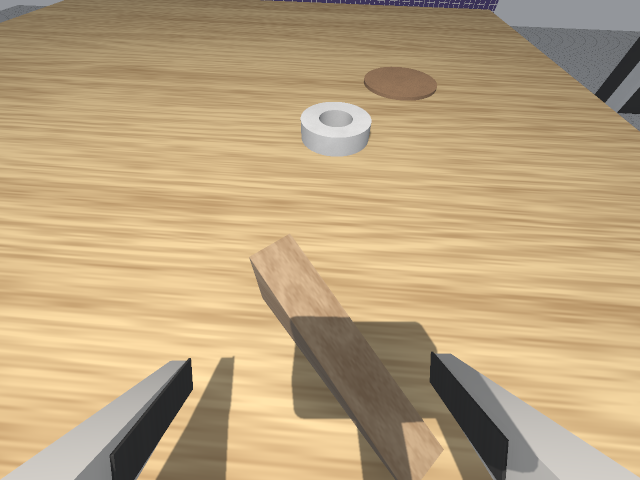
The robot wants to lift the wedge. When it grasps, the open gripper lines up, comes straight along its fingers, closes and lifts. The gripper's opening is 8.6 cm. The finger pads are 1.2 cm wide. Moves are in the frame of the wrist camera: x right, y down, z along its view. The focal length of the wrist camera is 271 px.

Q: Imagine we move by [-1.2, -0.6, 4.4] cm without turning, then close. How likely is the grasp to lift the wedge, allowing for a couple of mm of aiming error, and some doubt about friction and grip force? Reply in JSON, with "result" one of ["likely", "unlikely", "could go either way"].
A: {"result": "likely"}

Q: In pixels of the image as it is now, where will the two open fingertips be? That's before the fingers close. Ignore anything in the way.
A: [208, 320] and [372, 316]

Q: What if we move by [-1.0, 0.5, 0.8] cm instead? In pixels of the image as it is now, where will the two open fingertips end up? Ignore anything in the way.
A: [175, 375] and [395, 369]

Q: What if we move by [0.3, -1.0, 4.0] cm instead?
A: [236, 314] and [405, 311]
